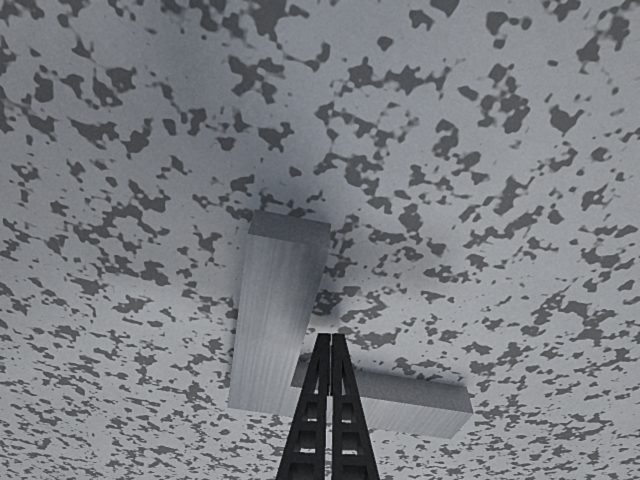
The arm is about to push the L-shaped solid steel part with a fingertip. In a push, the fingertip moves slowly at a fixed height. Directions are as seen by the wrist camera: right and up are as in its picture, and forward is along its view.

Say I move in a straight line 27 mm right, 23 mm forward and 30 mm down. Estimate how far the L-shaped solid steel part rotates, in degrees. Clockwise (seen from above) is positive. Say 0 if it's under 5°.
8
